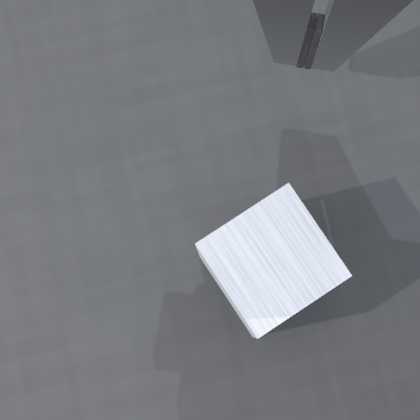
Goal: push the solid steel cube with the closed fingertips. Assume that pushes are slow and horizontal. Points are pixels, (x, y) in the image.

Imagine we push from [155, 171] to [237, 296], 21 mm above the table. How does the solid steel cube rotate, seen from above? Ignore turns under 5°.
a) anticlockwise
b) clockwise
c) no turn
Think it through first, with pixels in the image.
In the image, it goes mostly down.
The center of mass is at [269, 265].
The push's line passes left of the center of mass.
Pushing down, left of the center of mass, turns it counterclockwise.
Answer: a
